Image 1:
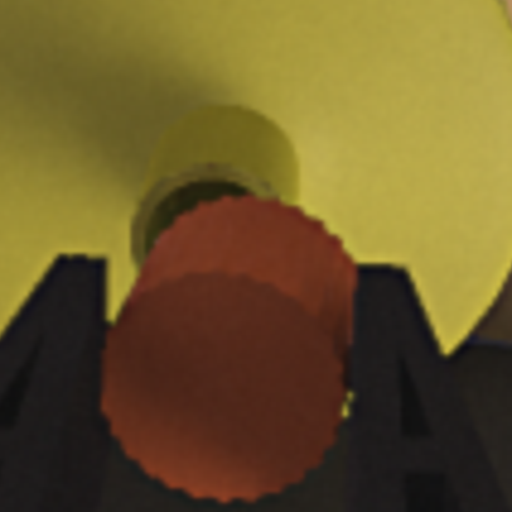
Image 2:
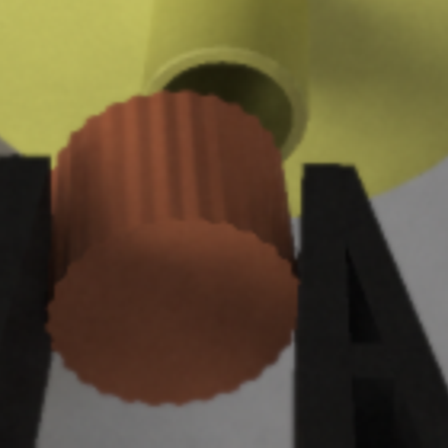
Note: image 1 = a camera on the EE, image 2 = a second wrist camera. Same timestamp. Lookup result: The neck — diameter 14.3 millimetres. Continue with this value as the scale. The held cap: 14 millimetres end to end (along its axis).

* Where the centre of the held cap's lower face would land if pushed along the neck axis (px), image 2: (175, 108)
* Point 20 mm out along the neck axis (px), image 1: (191, 359)
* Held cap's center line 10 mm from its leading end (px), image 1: (229, 362)
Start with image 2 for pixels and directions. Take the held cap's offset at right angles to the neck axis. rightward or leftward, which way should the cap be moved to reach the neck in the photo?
rightward
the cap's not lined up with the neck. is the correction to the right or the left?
to the right
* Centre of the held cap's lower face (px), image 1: (252, 301)
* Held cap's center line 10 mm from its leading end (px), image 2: (173, 277)
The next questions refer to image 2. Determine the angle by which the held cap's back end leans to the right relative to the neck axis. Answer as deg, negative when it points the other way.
7
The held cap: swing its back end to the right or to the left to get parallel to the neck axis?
Left
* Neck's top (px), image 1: (212, 242)
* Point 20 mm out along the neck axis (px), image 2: (210, 299)
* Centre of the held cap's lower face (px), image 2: (167, 182)
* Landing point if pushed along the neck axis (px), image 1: (258, 252)
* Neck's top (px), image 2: (223, 117)
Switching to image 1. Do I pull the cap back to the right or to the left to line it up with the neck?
left
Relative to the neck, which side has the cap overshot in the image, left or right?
Right
